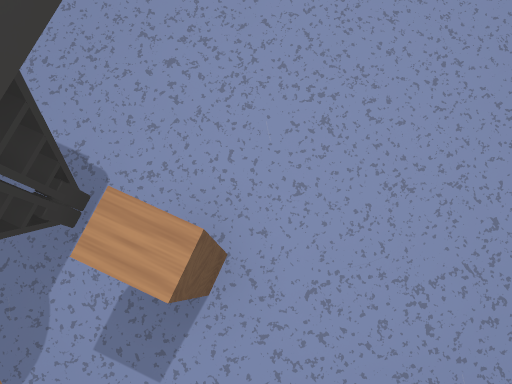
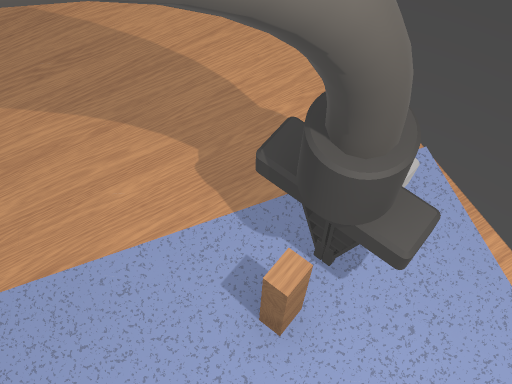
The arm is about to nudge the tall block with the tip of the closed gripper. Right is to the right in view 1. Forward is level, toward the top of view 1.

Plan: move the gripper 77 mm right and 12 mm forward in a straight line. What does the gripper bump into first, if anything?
The tall block
